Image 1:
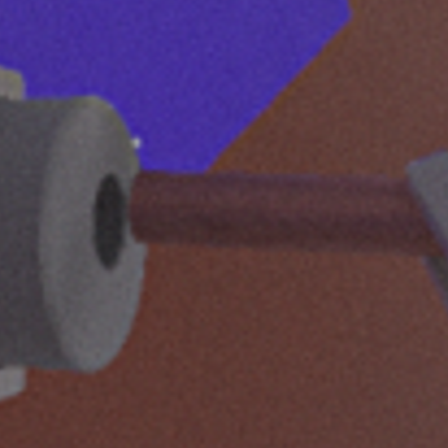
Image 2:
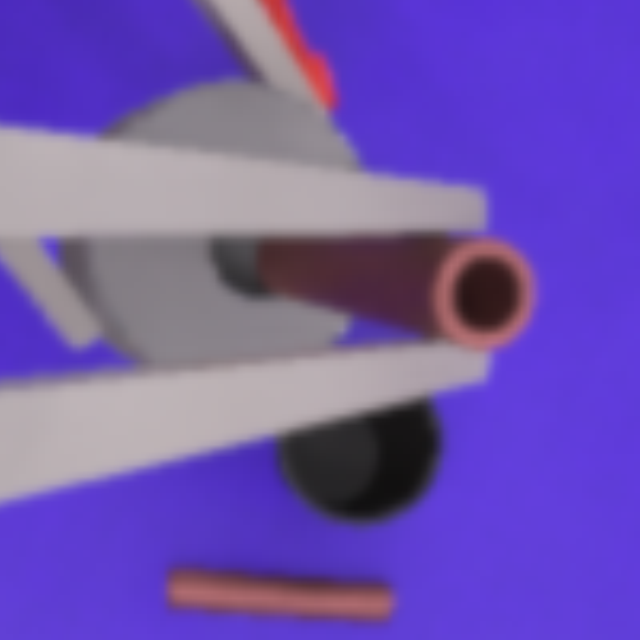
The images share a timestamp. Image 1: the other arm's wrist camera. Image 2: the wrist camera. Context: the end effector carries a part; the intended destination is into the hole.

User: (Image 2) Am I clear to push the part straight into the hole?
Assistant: Not yet. Tilt the part's rear end 3 degrees up in the image, pivoting on its tip. Move the part 1.7 mm up in the image and 4.8 mm toward the camera. Then push it straight in.
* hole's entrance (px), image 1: (110, 222)
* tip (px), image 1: (139, 206)
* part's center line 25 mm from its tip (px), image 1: (267, 211)
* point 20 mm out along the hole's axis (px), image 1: (212, 223)
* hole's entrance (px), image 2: (260, 246)
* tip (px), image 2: (296, 257)
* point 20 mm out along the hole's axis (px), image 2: (299, 246)
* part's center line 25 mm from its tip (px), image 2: (350, 267)
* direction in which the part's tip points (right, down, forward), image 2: [-0.46, -0.06, 0.88]
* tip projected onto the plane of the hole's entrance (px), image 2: (287, 257)
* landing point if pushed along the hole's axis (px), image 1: (118, 206)
